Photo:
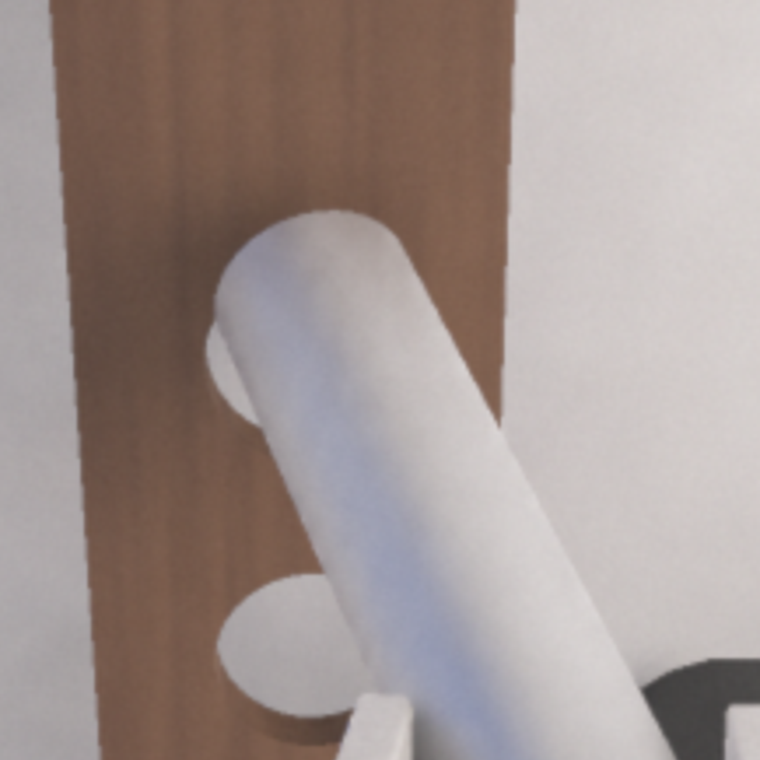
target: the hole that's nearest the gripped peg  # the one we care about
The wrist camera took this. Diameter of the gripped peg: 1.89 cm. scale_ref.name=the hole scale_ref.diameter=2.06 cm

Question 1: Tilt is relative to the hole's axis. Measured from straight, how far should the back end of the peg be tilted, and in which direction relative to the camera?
23°, toward the camera

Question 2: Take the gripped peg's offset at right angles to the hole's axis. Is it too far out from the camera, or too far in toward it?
Too far in toward the camera, 9 mm.

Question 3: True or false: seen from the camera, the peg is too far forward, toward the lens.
True

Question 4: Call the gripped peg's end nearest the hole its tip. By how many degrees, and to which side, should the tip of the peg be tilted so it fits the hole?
15° to the right

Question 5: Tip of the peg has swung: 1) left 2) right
1
